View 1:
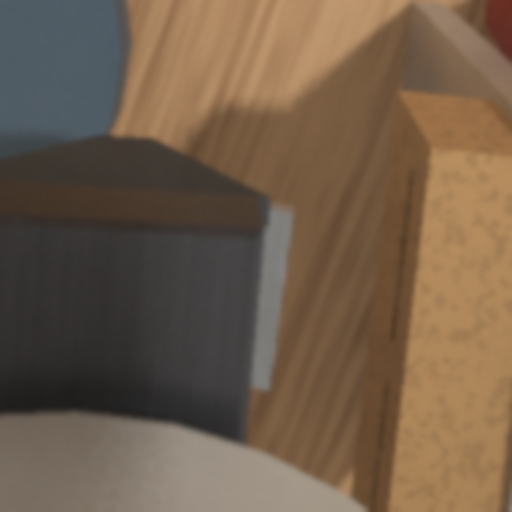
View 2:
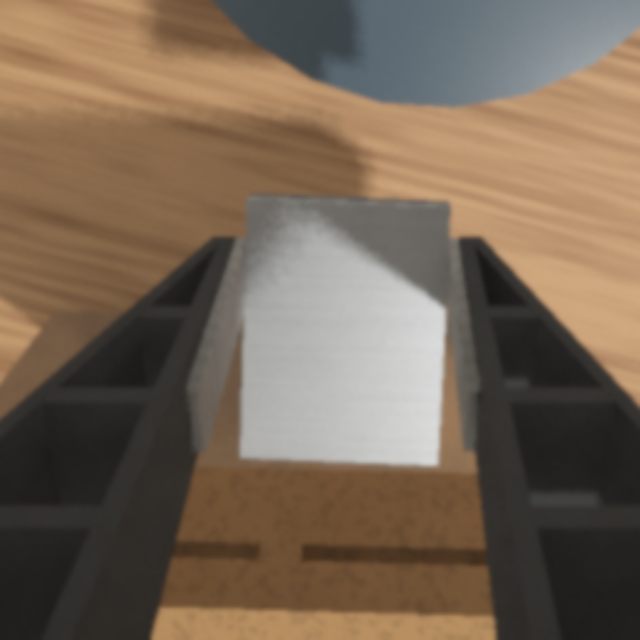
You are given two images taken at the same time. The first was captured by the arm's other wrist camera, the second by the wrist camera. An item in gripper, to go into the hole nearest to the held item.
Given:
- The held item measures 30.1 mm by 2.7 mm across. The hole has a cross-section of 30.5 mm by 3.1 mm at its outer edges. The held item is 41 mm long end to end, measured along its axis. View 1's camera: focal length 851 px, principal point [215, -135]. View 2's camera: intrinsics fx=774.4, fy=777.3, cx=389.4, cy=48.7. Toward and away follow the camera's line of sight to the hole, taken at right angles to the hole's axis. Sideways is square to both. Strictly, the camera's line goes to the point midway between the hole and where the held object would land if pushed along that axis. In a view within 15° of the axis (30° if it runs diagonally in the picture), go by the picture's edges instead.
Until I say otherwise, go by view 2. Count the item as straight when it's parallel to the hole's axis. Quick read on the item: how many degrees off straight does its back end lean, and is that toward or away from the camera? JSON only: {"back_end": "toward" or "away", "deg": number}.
{"back_end": "away", "deg": 8}
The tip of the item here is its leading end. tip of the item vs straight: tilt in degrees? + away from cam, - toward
-8°
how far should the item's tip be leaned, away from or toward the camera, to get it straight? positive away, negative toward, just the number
+8°
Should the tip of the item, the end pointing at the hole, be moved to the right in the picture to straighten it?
Yes
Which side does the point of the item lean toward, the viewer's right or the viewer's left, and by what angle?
The viewer's left, 2°
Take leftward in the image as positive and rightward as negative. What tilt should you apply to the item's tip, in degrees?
-2°
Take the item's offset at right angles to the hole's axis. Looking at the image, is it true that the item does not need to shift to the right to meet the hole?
No
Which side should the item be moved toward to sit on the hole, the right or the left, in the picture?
right
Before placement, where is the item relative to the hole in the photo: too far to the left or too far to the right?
It's too far to the left.
